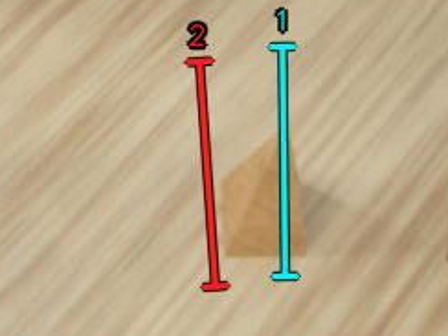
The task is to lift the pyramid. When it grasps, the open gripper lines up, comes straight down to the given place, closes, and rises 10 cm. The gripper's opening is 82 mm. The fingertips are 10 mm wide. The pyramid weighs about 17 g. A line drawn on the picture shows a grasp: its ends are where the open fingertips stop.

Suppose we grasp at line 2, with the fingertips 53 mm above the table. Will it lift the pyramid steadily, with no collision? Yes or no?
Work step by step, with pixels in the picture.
Open fingertips: (199, 61) and (215, 286)
Way in: clear.
Between the pads: nothing. They close 12 mm to the side of it.
Answer: No
